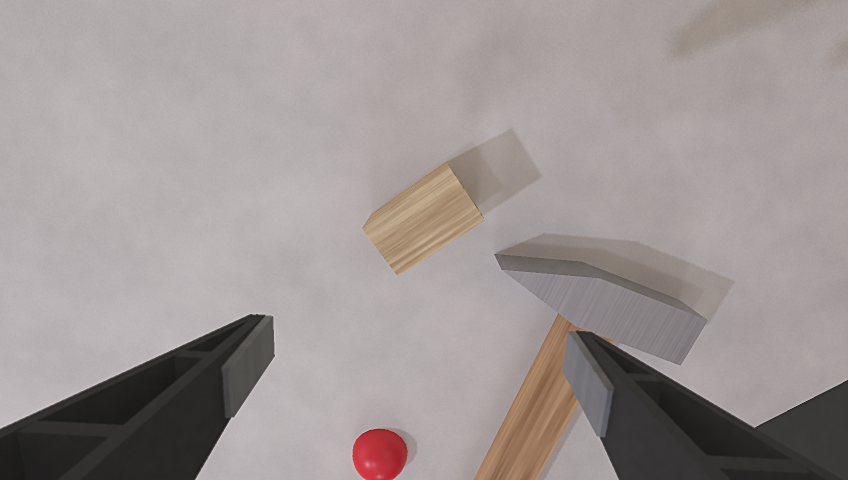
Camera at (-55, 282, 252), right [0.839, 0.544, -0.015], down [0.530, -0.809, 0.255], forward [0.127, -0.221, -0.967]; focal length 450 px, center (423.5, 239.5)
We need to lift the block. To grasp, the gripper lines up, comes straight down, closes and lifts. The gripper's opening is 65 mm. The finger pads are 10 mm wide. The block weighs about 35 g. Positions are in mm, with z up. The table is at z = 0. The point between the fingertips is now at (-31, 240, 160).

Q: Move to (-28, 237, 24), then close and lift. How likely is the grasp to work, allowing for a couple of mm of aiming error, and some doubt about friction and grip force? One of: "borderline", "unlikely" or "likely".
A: borderline

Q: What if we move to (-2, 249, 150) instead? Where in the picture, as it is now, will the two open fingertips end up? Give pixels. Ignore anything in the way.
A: (406, 347) and (666, 361)

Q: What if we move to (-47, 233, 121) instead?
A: (261, 269) and (472, 279)

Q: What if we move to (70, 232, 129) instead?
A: (571, 467) and (772, 478)

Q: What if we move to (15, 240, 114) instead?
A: (441, 341) and (634, 351)

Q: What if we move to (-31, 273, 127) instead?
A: (370, 190) and (602, 202)

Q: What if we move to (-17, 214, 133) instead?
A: (305, 384) and (521, 395)

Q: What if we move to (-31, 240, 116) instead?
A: (321, 272) and (524, 282)
